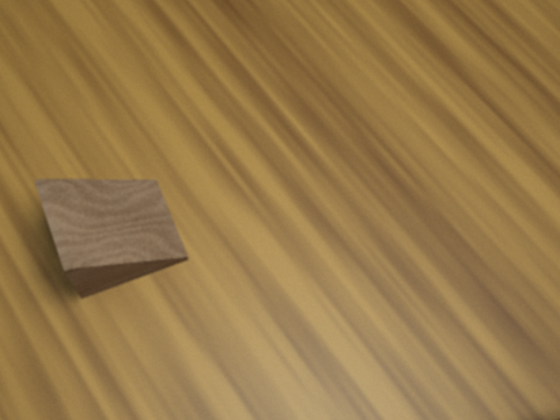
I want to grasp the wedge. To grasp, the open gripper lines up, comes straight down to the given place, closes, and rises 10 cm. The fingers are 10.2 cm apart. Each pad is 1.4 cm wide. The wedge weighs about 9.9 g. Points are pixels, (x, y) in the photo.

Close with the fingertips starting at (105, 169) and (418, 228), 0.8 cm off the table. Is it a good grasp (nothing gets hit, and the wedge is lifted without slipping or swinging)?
No.
